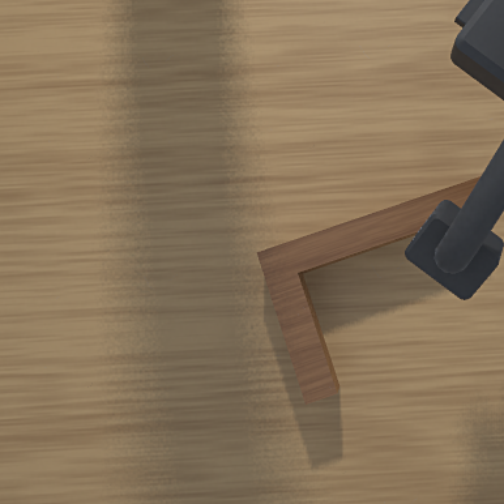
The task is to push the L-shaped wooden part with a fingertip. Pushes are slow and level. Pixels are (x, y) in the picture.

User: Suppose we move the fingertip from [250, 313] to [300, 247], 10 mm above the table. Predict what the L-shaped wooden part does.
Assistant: It slides, and turns clockwise by about 15° (seen from above).
